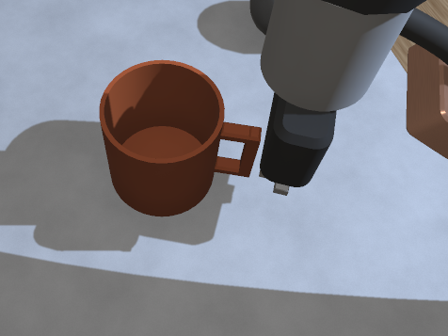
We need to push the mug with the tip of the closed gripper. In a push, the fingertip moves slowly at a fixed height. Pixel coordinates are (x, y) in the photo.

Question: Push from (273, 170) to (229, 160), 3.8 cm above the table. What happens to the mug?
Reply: It slides along with almost no turn.
